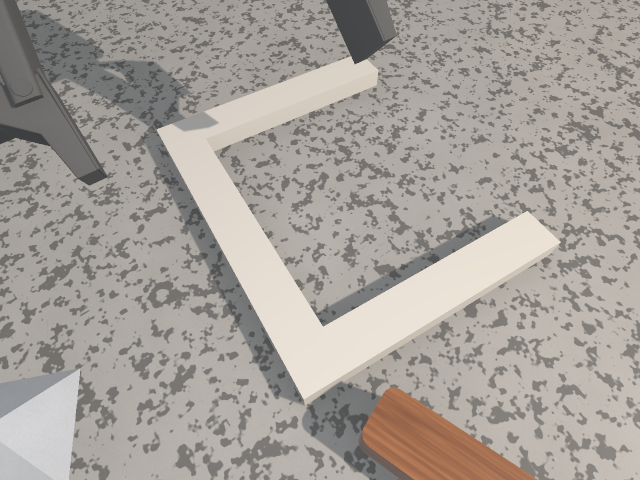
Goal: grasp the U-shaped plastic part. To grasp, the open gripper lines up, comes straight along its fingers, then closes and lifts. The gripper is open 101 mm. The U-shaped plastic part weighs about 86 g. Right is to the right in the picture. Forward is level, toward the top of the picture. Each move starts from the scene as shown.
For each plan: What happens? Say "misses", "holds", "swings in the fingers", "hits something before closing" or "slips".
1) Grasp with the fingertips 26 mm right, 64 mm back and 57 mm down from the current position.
misses
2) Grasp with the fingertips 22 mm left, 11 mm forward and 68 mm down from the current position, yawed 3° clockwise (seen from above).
holds
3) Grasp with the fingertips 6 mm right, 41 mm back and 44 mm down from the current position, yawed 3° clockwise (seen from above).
misses
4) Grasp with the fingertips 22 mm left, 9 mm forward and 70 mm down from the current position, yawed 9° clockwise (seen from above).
holds
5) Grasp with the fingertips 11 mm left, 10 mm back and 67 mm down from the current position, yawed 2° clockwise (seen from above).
holds
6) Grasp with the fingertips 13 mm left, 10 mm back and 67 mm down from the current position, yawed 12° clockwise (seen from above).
holds
